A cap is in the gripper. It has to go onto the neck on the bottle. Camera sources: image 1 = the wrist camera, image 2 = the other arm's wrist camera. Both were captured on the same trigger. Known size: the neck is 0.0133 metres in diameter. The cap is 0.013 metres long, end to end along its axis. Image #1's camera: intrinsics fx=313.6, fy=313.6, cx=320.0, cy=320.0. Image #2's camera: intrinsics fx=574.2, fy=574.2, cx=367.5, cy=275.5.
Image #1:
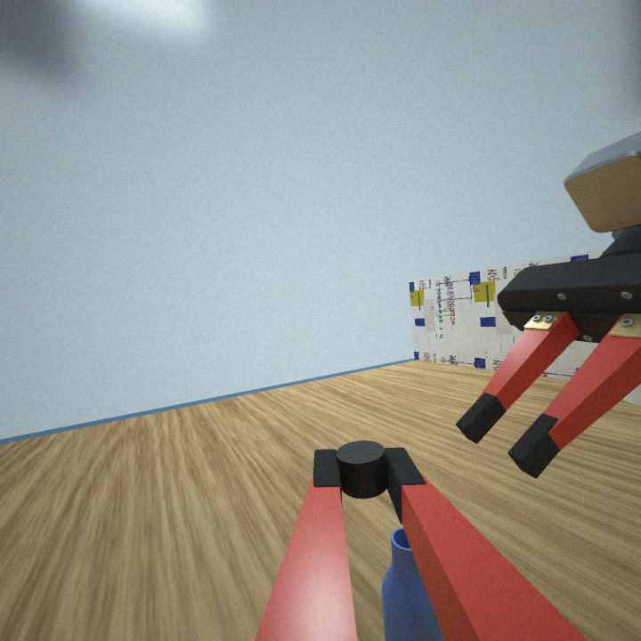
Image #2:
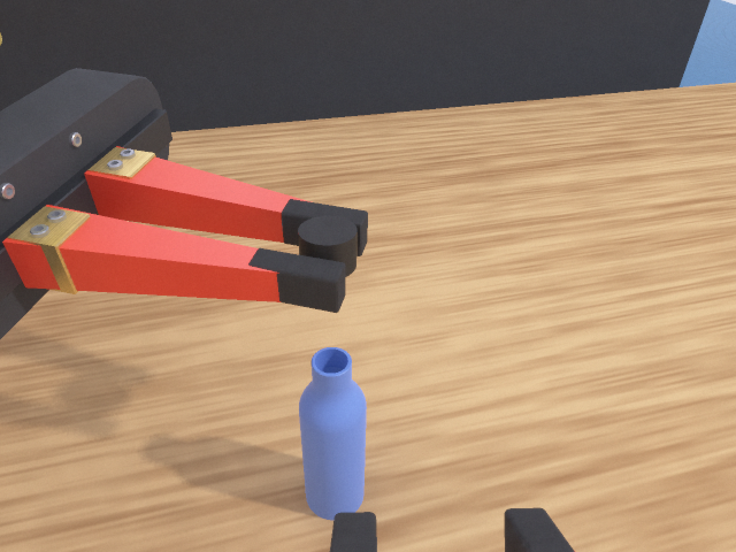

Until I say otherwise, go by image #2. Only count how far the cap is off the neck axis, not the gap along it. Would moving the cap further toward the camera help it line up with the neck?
Yes
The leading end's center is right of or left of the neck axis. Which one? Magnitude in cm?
Left, 0.02 cm
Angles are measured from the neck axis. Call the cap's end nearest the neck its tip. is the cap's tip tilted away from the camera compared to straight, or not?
no
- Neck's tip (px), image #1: (407, 538)
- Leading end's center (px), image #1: (364, 484)
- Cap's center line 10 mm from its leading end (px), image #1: (361, 459)
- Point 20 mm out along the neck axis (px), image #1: (403, 489)
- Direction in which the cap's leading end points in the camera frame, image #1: [0.14, 0.99, 0.05]
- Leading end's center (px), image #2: (328, 265)
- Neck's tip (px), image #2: (331, 360)
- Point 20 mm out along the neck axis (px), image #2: (330, 315)
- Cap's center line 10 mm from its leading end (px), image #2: (327, 238)
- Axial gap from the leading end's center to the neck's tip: 2.64 cm
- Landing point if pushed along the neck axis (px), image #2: (330, 325)
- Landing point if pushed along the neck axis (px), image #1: (369, 551)
